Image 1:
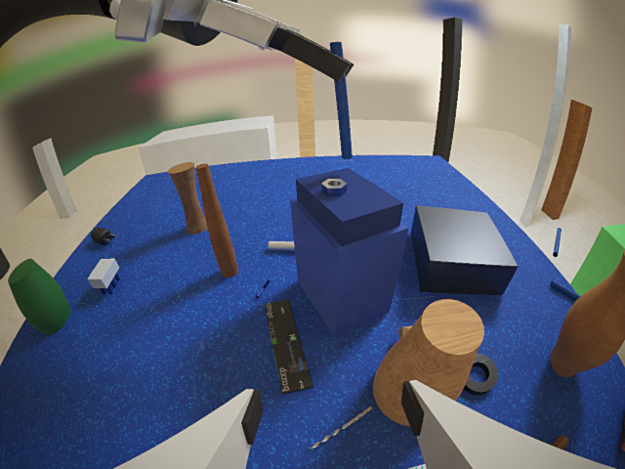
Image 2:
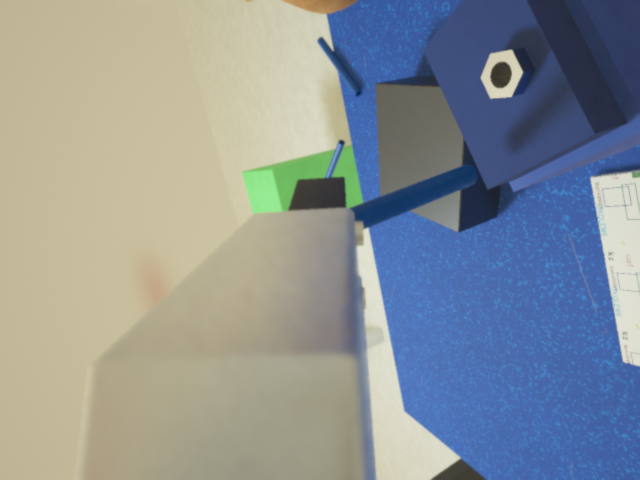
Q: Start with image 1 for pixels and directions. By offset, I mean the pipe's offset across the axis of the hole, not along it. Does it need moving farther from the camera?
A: No.
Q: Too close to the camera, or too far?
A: Too far.
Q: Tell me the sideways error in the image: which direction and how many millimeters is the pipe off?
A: Right, 9.3 mm
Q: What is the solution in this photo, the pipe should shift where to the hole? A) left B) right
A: A
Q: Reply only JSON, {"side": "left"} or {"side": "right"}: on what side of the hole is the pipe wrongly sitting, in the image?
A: {"side": "right"}
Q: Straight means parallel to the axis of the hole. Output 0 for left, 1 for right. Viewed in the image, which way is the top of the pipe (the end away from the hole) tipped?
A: 0
